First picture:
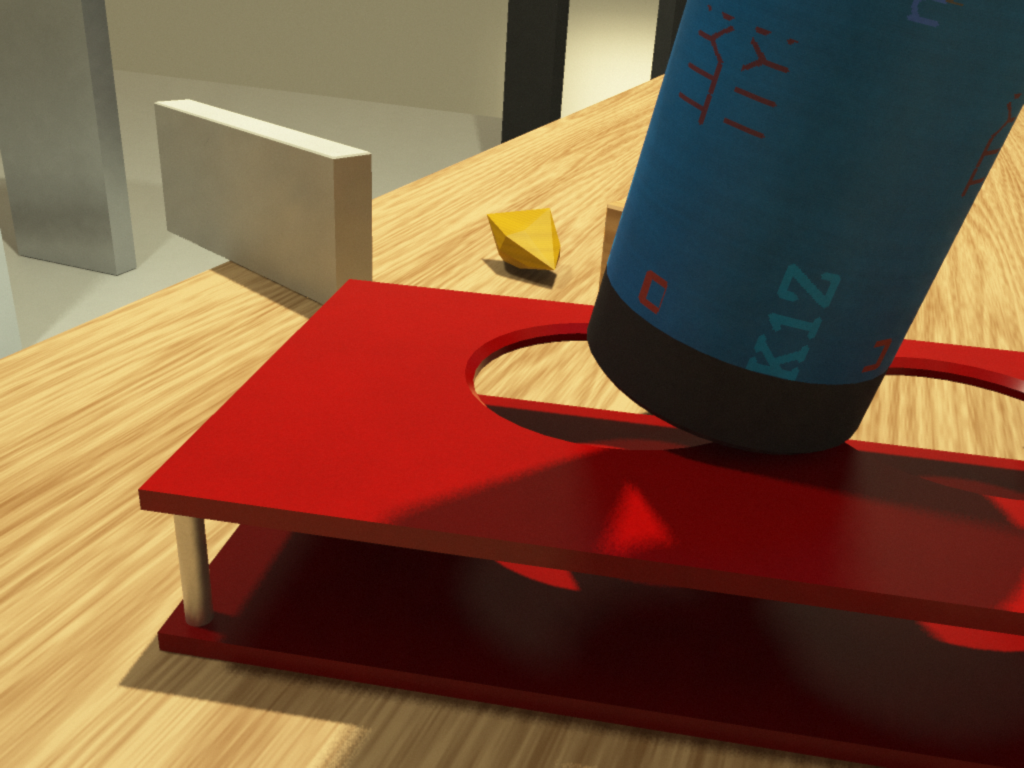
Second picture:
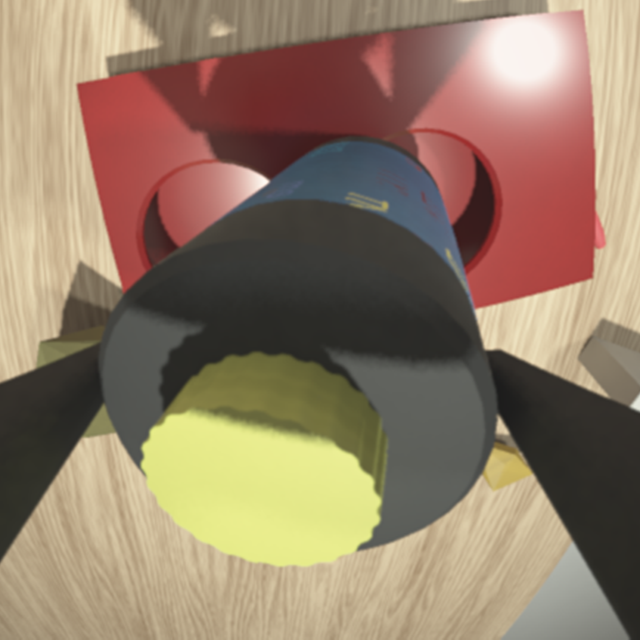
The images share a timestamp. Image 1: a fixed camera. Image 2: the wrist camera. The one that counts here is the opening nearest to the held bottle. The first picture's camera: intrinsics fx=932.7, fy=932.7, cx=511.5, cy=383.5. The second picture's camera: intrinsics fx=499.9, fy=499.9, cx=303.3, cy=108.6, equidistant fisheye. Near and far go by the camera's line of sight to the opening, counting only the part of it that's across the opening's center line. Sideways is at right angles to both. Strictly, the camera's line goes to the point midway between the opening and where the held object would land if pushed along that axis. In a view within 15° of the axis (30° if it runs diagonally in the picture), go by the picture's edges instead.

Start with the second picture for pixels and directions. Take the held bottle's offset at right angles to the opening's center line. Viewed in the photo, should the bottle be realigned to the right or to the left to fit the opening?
Right

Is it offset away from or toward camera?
Toward

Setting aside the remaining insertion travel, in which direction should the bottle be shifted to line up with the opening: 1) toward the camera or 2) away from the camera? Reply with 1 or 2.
2

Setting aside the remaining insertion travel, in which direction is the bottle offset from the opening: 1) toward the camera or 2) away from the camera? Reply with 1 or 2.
1

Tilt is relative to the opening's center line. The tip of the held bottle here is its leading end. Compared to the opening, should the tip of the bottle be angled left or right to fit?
Left.

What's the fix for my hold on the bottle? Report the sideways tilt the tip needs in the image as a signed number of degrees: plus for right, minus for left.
-8.4°

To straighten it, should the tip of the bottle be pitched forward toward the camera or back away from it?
The tip should be pitched forward toward the camera.

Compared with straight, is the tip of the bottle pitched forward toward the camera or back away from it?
The tip is pitched back away from the camera.
